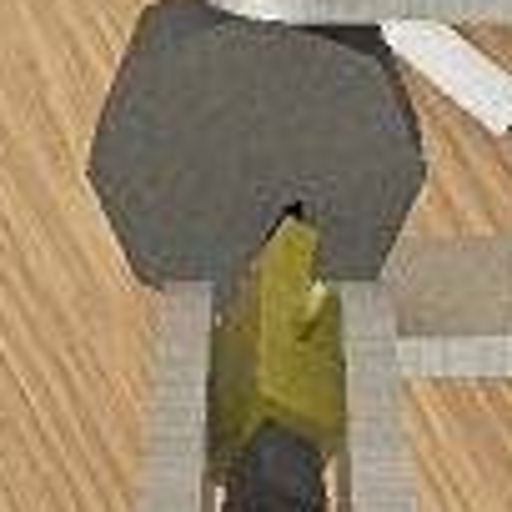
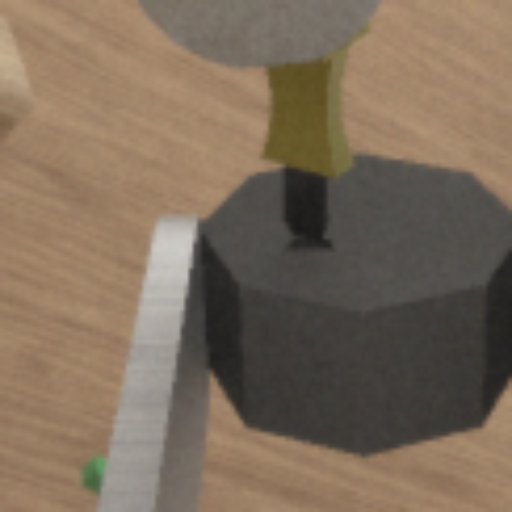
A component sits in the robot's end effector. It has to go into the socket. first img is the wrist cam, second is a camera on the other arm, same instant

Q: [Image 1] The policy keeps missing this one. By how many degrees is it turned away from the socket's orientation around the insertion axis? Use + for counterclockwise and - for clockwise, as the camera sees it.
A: -30.4°
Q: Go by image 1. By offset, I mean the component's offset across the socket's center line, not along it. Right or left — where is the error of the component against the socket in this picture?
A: Left
